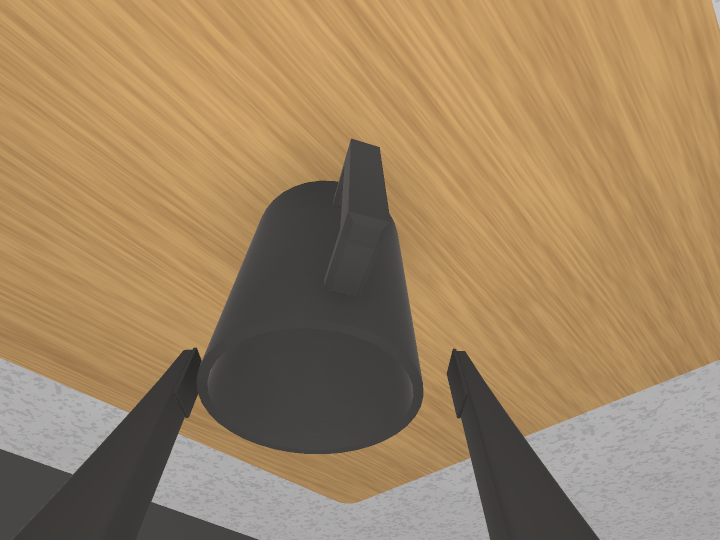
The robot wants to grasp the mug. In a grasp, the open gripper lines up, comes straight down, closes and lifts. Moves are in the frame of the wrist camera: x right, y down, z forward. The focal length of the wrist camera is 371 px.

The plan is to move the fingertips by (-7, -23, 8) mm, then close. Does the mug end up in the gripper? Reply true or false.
true

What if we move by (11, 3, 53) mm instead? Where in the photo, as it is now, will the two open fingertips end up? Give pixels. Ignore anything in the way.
(269, 341) and (446, 342)

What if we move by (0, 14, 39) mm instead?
(237, 369) and (429, 370)
